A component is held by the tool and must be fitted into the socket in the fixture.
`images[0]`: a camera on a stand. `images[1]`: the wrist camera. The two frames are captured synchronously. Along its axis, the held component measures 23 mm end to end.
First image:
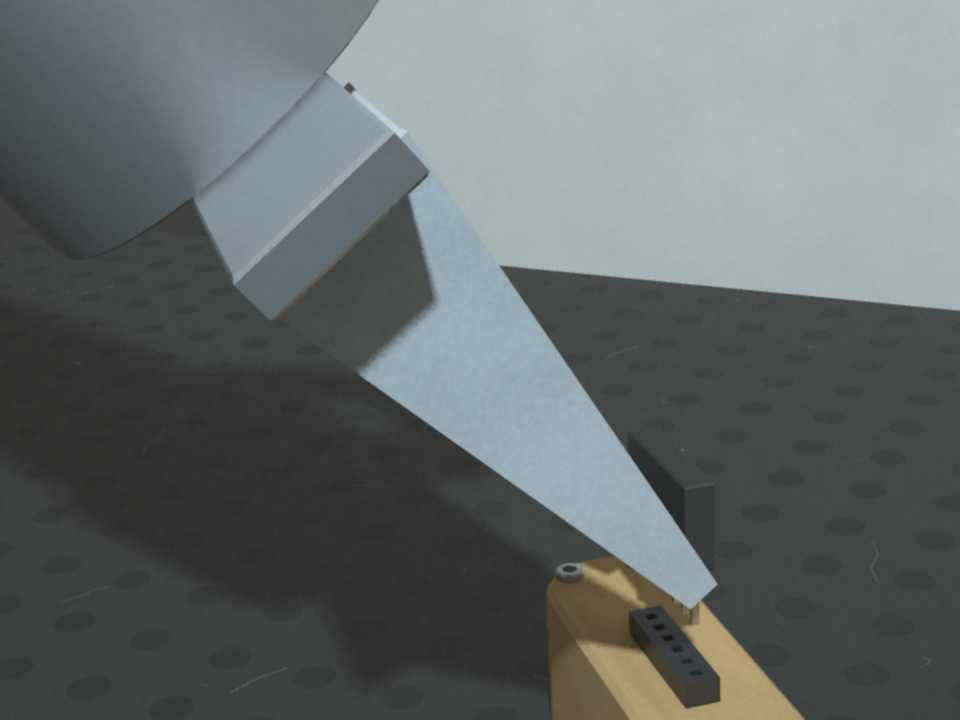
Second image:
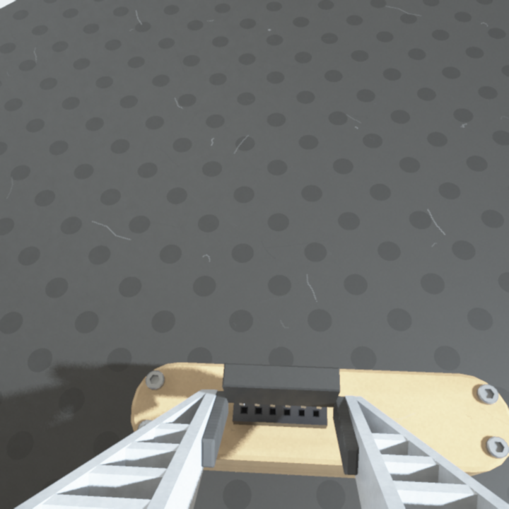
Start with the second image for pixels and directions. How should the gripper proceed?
It's lined up and straight, so slide it straight in.

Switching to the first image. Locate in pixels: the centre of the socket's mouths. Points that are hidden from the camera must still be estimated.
(672, 643)

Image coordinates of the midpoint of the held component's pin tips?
(671, 595)

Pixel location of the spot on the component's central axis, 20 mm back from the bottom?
(669, 473)

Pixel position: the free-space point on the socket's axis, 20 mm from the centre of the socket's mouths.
(671, 524)

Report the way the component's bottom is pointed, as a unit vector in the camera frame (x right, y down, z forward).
[0.05, 0.93, 0.35]

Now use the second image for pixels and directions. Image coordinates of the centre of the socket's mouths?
(279, 411)

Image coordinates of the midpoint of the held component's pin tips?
(280, 404)

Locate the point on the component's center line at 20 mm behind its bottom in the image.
(281, 380)

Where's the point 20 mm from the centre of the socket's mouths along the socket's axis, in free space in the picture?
(280, 390)

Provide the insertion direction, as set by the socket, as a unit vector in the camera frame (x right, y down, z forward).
[0.04, 0.50, 0.87]

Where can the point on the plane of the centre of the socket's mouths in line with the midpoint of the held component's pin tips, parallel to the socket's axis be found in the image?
(280, 412)

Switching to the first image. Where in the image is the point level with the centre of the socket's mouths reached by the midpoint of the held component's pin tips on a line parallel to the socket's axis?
(672, 643)
